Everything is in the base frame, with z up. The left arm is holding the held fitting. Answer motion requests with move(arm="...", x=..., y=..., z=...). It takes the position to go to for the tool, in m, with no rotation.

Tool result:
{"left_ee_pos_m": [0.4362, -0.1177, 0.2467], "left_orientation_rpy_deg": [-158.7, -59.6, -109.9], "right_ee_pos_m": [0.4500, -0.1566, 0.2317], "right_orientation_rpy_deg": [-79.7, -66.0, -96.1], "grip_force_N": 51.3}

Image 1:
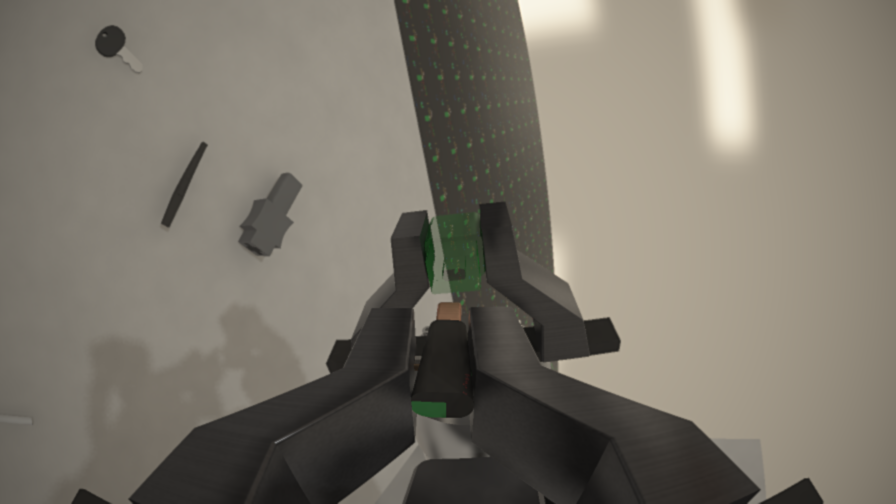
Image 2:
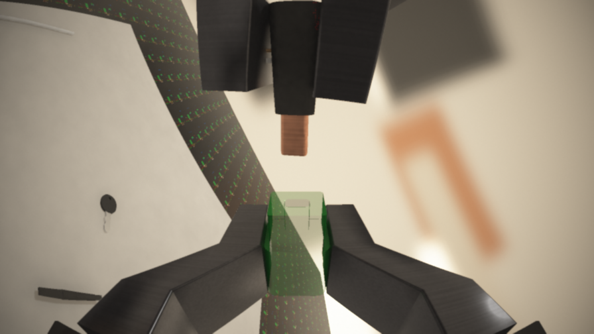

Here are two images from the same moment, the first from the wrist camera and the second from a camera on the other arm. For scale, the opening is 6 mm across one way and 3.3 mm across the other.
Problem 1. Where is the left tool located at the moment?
[0.4362, -0.1177, 0.2467]
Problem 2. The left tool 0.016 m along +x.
move(arm="left", x=0.4522, y=-0.1177, z=0.2467)
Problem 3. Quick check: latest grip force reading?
51.3 N
